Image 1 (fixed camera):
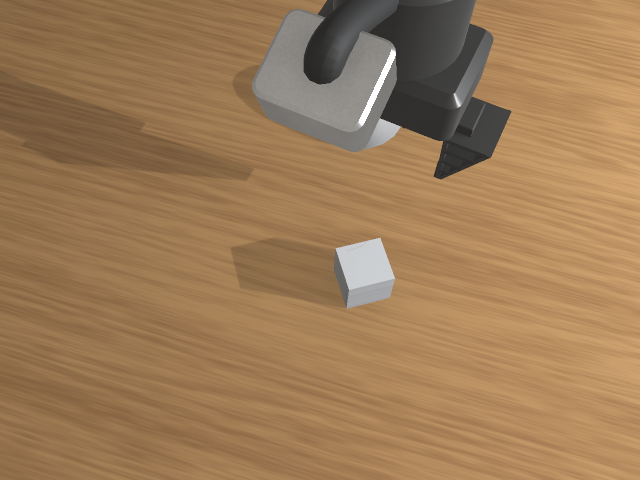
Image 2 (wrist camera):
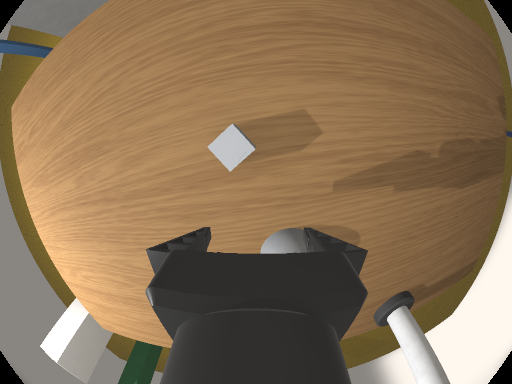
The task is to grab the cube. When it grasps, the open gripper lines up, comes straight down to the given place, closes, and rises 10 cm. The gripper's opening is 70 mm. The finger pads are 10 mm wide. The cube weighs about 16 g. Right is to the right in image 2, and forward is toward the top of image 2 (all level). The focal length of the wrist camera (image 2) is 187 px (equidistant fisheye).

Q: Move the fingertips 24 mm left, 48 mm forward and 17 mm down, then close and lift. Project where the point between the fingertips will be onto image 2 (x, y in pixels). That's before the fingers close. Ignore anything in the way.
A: (224, 164)

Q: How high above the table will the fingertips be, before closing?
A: 31 mm

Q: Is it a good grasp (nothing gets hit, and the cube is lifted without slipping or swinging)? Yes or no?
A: No
